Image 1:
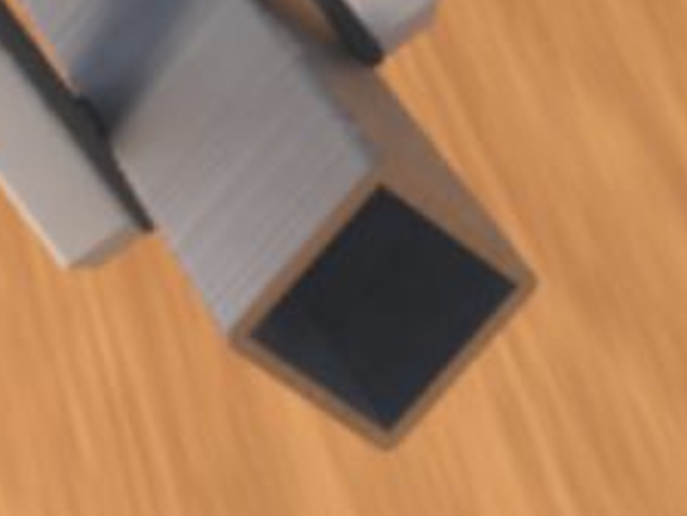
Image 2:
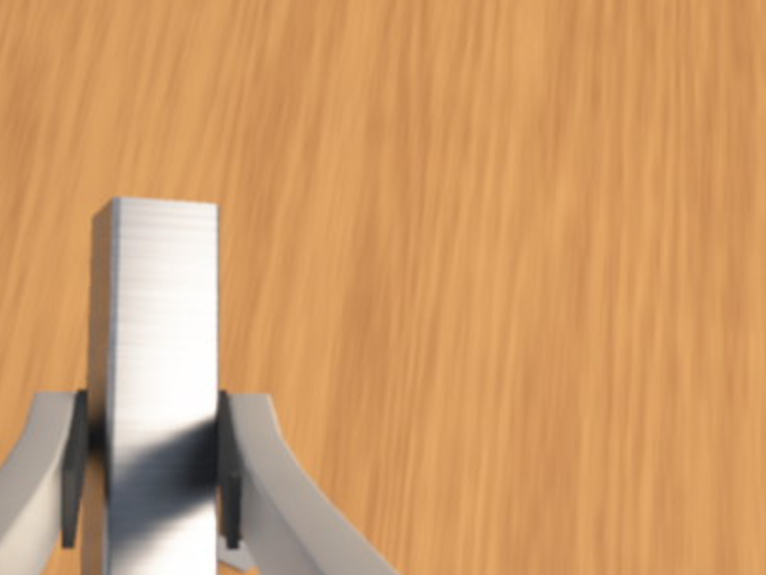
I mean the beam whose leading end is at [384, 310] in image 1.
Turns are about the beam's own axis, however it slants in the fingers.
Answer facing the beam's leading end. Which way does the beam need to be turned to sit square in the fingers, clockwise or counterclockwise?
Clockwise
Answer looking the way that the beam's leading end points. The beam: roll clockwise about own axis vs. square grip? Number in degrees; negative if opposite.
15
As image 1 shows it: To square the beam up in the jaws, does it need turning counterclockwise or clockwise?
Clockwise
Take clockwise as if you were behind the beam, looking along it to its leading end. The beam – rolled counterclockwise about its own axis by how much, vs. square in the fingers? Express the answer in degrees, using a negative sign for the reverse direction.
-15
